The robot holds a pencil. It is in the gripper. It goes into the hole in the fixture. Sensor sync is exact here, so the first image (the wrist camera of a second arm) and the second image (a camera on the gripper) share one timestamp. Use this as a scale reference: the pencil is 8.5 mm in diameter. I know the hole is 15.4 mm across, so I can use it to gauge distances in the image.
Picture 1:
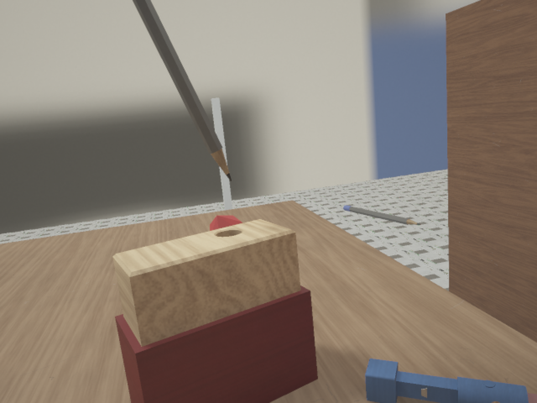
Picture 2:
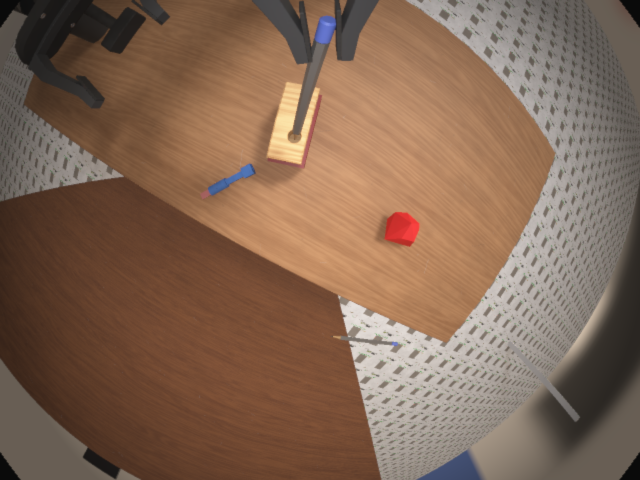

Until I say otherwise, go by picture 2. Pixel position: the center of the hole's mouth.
(294, 136)

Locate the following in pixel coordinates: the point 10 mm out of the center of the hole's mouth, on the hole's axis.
(293, 135)

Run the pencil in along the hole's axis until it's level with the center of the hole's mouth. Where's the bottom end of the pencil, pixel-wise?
(295, 142)

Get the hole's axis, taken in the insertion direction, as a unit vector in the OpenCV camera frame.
[-0.05, -0.29, 0.96]

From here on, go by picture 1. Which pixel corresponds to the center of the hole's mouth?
(228, 232)

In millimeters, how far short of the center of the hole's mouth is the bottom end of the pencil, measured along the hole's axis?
29 mm

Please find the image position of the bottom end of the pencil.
(231, 180)

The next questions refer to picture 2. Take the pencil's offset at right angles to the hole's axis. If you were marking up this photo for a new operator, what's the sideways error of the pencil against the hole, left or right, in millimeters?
Right, 2 mm

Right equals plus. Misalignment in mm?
2 mm

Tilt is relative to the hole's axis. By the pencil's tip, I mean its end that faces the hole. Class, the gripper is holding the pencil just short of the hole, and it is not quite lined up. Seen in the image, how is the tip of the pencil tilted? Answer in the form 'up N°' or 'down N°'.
down 17.5°

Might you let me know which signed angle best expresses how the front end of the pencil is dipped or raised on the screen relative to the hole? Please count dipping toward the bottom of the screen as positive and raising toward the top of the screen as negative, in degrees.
+17.5°

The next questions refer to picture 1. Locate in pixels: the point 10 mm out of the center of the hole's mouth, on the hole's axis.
(226, 215)

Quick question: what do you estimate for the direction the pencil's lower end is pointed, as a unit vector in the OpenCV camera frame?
[0.41, 0.87, 0.29]

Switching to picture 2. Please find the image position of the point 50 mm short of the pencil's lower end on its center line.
(301, 114)

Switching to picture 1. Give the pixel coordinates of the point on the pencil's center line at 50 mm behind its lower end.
(190, 99)

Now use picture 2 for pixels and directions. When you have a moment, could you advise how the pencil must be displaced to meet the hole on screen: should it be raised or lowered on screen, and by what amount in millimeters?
Raised, 8 mm

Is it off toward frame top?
No

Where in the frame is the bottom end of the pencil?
(294, 139)

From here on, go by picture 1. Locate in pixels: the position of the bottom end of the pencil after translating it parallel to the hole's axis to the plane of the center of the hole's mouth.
(236, 228)

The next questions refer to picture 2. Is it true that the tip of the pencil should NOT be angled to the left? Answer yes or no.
yes

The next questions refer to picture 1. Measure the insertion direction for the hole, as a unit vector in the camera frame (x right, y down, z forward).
[0.10, 0.97, 0.20]

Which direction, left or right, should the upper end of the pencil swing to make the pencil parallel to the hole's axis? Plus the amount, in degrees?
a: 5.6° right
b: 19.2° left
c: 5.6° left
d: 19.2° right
d

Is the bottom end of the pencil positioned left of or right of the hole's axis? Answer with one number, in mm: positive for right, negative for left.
5

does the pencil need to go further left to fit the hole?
yes
